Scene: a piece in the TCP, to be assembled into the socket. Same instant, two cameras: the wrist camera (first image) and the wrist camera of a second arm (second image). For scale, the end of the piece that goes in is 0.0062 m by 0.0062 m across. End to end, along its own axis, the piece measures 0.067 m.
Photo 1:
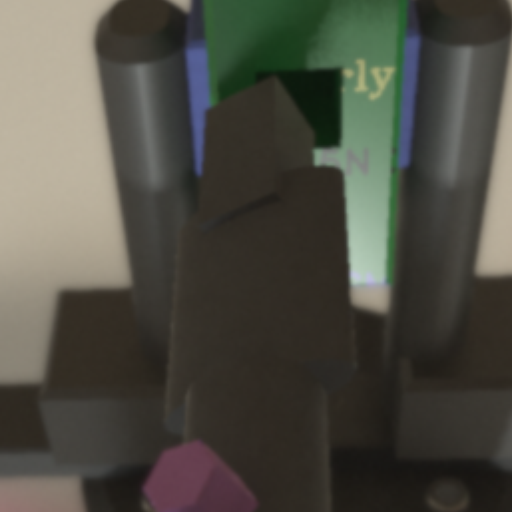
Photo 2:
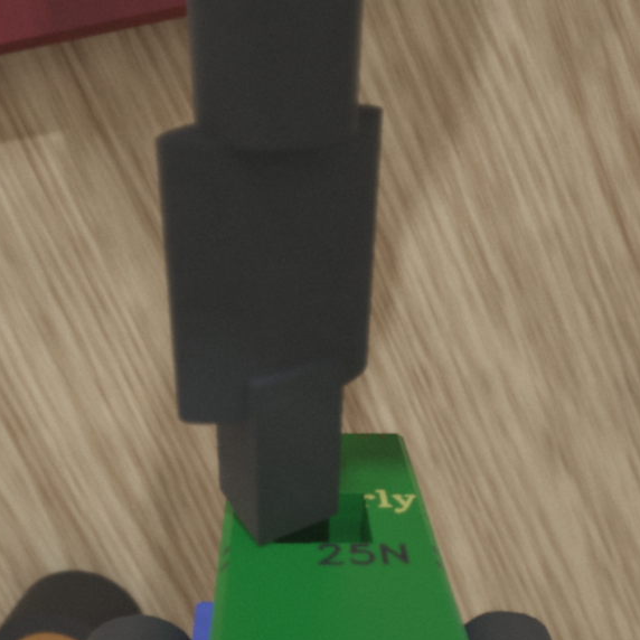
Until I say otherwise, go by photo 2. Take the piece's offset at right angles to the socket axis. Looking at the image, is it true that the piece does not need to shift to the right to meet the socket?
No

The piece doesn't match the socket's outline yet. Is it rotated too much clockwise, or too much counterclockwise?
It's rotated too much counterclockwise.

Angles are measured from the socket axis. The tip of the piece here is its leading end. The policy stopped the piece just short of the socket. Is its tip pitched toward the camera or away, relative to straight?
Its tip is pitched away from the camera.

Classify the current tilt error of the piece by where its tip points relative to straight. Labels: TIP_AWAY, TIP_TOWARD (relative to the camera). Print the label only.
TIP_AWAY
